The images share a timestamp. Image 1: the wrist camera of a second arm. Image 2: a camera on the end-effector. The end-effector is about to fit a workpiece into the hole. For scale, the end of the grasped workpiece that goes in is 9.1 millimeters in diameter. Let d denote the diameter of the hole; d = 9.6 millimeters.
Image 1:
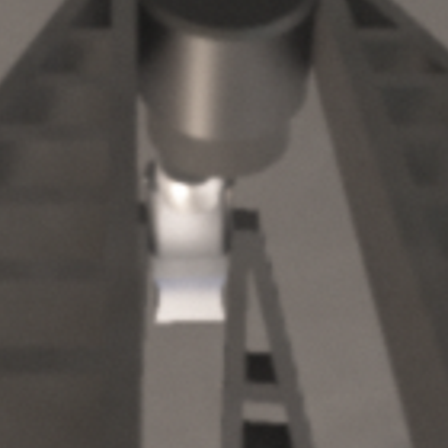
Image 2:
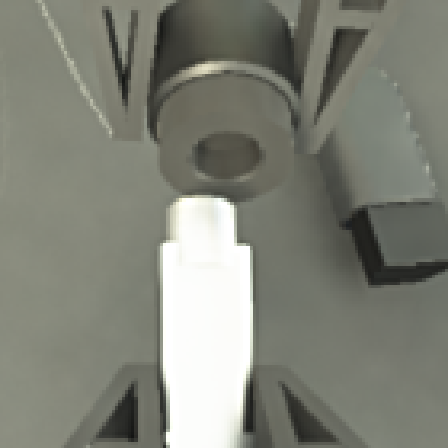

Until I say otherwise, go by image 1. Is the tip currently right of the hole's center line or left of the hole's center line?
left
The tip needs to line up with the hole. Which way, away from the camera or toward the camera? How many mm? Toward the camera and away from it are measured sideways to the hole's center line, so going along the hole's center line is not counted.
1.5 mm toward
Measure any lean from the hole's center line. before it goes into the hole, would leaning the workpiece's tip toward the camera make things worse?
yes
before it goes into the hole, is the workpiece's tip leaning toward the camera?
yes
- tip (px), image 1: [189, 156]
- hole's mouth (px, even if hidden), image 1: [219, 123]
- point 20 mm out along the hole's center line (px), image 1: [213, 232]
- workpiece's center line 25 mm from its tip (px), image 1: [189, 227]
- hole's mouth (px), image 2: [226, 158]
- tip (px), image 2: [201, 208]
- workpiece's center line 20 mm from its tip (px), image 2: [204, 354]
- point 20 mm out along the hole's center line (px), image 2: [234, 274]
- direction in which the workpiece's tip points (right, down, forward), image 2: [0.00, -0.93, 0.37]
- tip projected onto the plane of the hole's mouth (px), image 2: [199, 165]
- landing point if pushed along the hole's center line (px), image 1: [191, 113]
